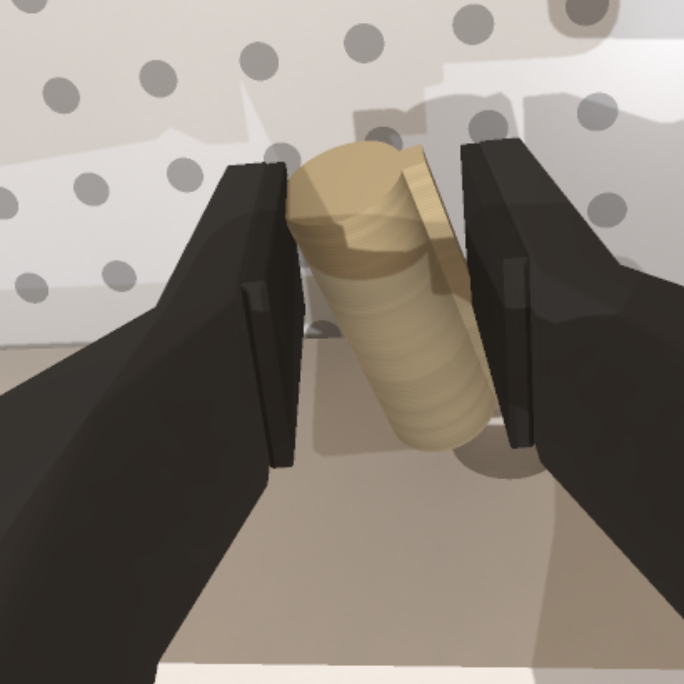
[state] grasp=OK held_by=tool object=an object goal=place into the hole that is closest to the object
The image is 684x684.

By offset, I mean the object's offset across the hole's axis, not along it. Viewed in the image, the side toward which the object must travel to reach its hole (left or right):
Right

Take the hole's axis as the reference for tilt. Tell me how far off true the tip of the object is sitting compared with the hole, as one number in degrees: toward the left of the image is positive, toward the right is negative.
-14°

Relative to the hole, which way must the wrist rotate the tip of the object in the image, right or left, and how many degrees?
Left, 14 degrees

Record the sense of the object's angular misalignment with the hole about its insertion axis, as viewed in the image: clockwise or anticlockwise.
anticlockwise

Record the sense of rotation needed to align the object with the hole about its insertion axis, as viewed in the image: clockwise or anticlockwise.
clockwise

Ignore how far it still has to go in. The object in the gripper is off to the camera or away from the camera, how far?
To the camera, 4.6 mm.

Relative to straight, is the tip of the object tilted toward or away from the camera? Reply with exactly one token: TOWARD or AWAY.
AWAY

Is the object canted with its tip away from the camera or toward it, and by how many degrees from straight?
Tip away from the camera, 14°

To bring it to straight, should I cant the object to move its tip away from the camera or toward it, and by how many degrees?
Tip toward the camera, 14°
